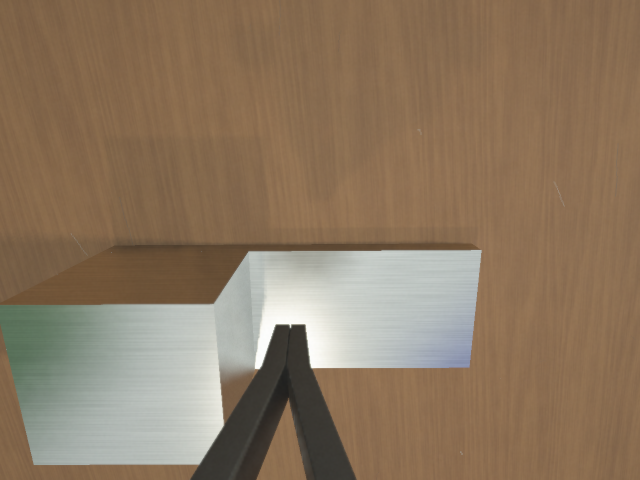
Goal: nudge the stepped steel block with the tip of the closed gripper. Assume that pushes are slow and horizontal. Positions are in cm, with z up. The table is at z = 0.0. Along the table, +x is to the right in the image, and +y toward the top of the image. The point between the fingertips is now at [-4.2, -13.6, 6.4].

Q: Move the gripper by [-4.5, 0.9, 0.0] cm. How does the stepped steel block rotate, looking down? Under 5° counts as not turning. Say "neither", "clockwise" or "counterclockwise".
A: counterclockwise
